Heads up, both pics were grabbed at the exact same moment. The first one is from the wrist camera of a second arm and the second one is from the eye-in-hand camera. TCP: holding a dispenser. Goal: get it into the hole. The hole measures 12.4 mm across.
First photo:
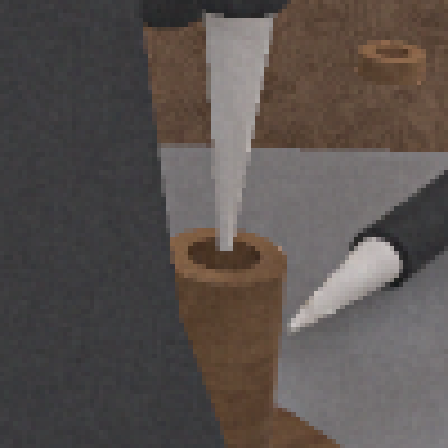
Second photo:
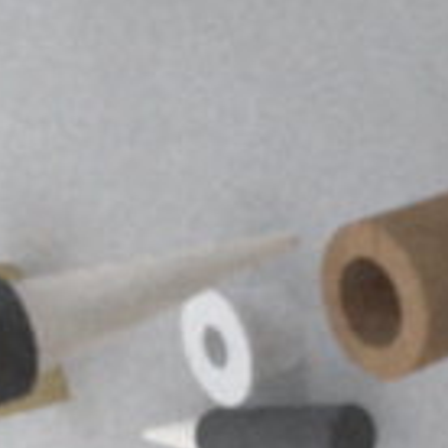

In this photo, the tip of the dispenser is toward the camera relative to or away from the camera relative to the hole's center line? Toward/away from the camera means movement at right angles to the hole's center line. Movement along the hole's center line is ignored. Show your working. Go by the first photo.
The first photo: leading end at (224, 248), hole at (223, 254)
The second photo: leading end at (295, 237), hole at (369, 303)
Let g be the gap along the axis, d the offset away from the first photo's camera, and s the offset to the right in the first photo
s ≈ 0.1 mm
In the first photo it looks 0.9 mm out along the axis: 0.9 g + 0.45 d = 0.9
In the second photo it looks -11.0 mm across the axis (down is positive): 0.99 d + 0.16 s = -11.0
Solving: g = 6.6 mm, d = -11.1 mm
Answer: Toward

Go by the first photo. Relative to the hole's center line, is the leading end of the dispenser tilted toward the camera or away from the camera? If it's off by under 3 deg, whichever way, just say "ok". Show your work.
If it were straight, the dispenser would be seen about 64° from end-on
It's seen about 65° from end-on
Its rear end leans 65 - 64 = 1° away from the camera, so its leading end points toward the camera
Answer: ok
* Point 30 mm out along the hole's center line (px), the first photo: (235, 89)
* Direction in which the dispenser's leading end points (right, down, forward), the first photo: [0.01, 0.94, 0.34]
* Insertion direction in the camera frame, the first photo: [0.01, 0.93, 0.36]
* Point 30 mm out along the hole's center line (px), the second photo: (180, 371)
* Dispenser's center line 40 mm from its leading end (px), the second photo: (21, 329)
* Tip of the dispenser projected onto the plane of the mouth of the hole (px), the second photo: (332, 226)
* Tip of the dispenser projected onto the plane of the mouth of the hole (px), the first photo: (222, 284)
